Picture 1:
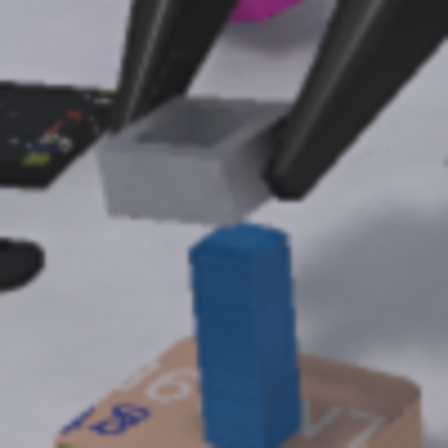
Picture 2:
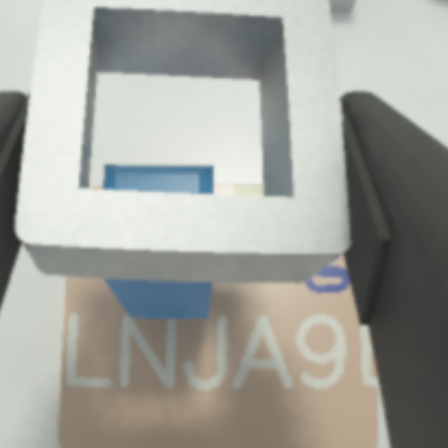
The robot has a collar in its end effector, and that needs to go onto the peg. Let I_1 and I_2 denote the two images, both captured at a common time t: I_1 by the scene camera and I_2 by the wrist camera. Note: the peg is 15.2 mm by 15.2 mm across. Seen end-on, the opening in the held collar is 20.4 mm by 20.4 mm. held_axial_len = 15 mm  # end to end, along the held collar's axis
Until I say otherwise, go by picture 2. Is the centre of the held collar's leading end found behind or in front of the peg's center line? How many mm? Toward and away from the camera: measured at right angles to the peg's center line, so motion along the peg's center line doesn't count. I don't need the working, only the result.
4.0 mm behind
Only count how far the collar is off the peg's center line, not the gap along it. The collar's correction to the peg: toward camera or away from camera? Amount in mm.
Toward camera, 4.0 mm.
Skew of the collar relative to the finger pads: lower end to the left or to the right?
left
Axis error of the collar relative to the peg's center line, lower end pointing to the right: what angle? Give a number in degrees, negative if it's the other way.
-6
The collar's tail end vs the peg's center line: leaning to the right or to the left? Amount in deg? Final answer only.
6° right
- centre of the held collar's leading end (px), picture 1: (209, 192)
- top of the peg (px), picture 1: (238, 233)
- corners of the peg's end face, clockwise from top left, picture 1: (200, 239), (229, 218), (275, 227), (246, 248)
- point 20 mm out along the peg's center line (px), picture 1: (230, 144)
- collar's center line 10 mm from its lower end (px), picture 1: (201, 147)
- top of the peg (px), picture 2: (156, 213)
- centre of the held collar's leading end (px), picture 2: (177, 151)
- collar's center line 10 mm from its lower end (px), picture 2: (184, 115)
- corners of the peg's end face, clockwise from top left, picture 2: (116, 172), (199, 173), (198, 254), (111, 253)
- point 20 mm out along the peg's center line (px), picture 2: (144, 157)
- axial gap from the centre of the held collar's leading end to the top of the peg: 10.5 mm
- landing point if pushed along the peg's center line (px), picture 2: (179, 181)
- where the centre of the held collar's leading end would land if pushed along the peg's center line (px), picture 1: (213, 239)
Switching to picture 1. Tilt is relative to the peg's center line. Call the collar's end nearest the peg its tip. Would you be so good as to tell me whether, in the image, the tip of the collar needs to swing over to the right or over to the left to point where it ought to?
It needs to swing 5° over to the left.
